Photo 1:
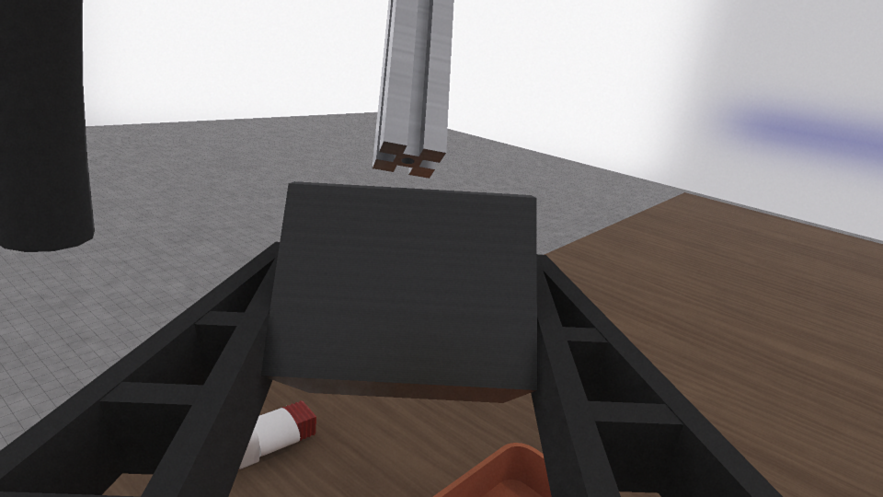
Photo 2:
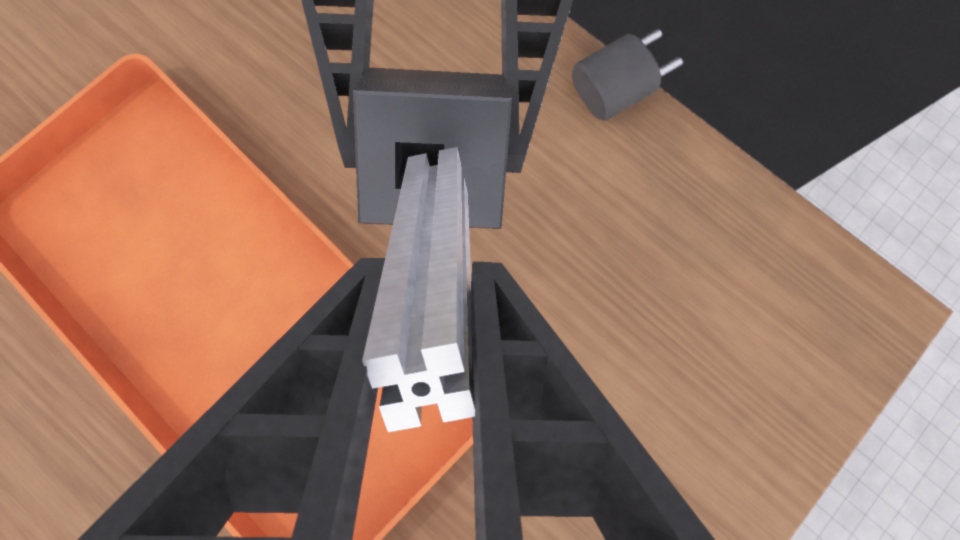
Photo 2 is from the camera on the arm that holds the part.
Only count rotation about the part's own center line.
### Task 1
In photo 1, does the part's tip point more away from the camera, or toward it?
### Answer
toward
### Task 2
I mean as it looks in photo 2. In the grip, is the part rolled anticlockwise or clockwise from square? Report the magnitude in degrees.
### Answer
15 deg anticlockwise
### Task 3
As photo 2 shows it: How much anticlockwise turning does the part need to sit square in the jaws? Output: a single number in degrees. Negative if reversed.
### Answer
-15
